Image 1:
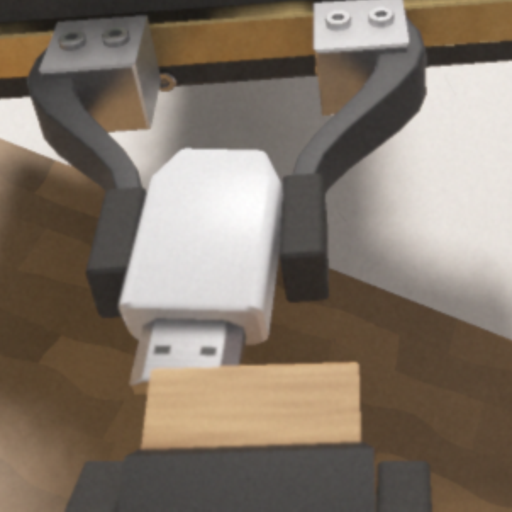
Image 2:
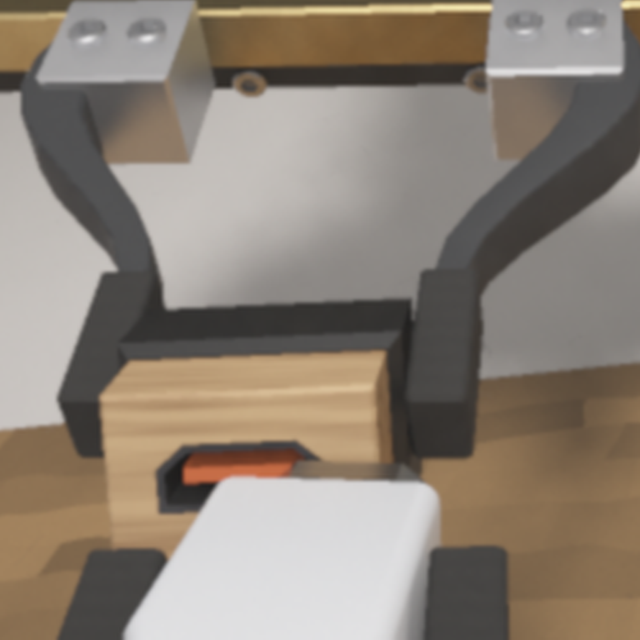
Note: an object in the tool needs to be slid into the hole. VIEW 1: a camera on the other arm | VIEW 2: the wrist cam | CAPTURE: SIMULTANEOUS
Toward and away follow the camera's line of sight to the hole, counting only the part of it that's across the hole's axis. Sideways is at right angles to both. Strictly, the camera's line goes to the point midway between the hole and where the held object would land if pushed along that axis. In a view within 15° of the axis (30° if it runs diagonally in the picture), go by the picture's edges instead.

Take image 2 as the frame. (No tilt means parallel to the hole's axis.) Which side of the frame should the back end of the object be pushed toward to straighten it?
Right
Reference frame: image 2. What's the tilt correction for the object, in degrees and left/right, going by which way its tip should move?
3° left
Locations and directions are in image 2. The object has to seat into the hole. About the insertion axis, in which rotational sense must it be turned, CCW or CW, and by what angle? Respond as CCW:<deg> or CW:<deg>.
CCW:2
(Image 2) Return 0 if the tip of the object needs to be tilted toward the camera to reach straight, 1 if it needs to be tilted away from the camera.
1
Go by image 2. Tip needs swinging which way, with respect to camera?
Away from the camera.
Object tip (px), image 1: (182,388)
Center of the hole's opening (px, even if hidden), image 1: (260,389)
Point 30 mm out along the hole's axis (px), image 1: (268,195)
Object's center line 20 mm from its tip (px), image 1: (207,257)
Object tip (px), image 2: (351,483)
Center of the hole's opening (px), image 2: (241,476)
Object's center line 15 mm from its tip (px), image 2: (312,569)
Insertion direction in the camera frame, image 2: [0.03, -0.09, 1.00]
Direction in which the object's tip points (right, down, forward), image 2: [0.11, -0.14, 0.98]
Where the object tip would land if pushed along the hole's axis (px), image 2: (352,480)
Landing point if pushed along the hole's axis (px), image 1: (181,394)
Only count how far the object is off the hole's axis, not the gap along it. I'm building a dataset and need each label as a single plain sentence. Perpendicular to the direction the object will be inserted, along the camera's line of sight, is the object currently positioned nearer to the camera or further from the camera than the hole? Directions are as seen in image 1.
It is positioned further from the camera.
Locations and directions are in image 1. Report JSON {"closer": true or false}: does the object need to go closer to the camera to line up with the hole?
{"closer": true}
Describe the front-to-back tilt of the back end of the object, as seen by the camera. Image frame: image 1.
Leaning away from the camera
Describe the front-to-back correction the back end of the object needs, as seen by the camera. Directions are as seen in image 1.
Leaning toward the camera
